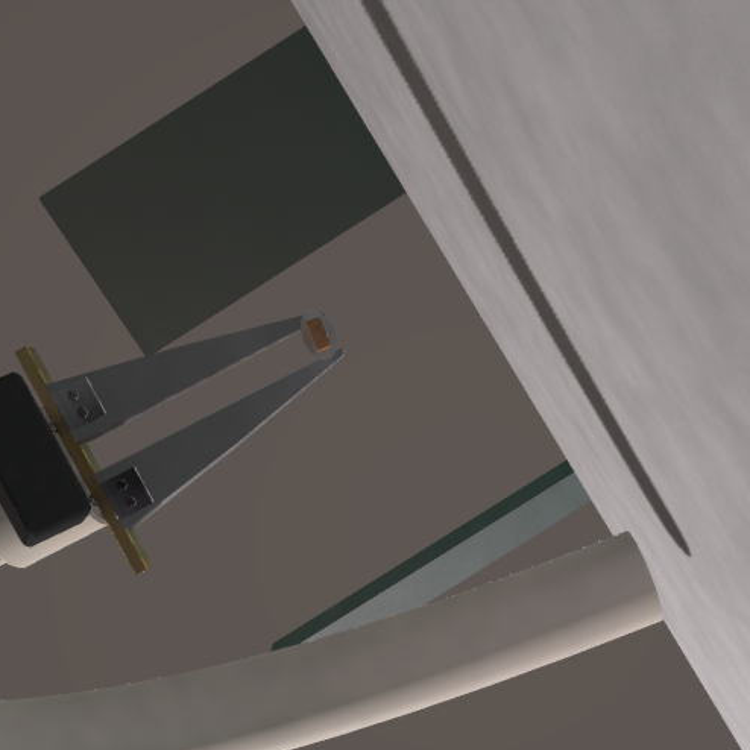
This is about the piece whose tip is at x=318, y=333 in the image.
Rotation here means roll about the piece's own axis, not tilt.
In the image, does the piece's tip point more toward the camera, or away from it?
toward
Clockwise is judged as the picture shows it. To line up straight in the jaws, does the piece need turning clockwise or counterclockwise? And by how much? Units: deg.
5° counterclockwise
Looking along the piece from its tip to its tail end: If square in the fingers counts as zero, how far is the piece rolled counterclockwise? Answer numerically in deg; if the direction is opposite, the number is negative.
-5
